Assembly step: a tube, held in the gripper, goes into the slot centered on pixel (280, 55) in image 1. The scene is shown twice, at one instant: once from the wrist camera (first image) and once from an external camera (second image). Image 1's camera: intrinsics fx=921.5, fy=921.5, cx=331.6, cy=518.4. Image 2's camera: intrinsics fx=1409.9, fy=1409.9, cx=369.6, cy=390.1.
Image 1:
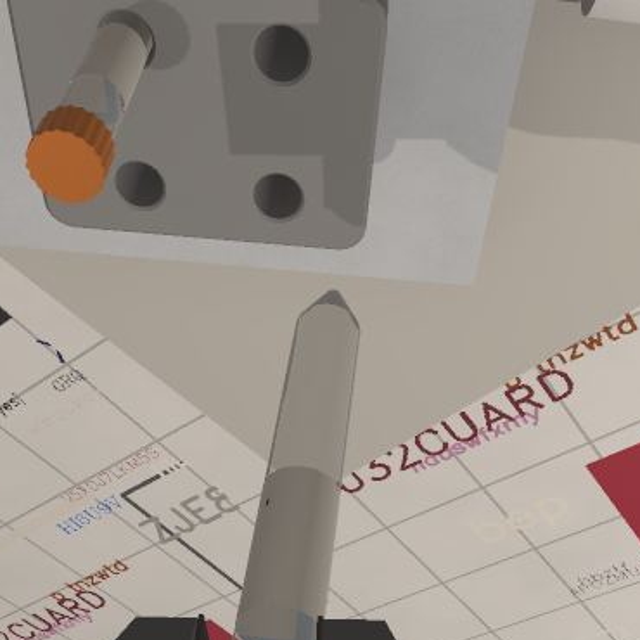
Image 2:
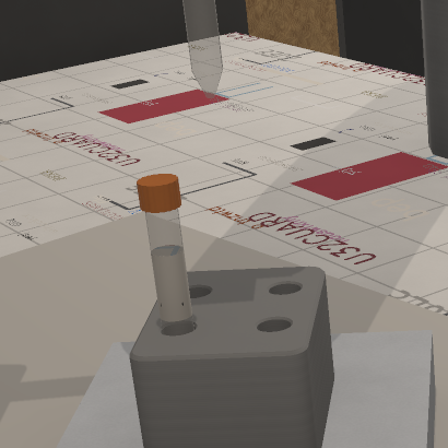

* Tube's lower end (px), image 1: [333, 296]
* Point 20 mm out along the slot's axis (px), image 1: [270, 106]
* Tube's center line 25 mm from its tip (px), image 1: [315, 408]
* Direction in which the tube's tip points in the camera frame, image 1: [0.10, -0.75, 0.65]
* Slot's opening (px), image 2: [194, 291]
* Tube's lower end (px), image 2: [210, 97]
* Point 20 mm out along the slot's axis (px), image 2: [186, 231]
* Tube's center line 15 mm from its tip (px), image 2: [204, 48]
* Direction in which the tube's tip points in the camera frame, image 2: [0.07, 0.87, 0.48]
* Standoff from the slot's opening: 57.8 mm
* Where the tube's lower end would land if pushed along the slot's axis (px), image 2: [231, 275]
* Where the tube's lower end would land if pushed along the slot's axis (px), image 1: [347, 115]

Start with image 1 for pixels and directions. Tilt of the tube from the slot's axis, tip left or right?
Right

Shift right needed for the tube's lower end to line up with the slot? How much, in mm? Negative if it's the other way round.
-13.9

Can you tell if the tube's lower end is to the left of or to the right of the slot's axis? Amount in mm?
13.9 mm right

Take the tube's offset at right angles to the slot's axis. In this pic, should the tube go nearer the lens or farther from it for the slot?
Nearer

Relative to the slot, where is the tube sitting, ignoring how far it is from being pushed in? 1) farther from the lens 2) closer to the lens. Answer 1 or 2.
1

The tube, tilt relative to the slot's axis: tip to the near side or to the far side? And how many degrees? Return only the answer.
0.4 deg to the near side
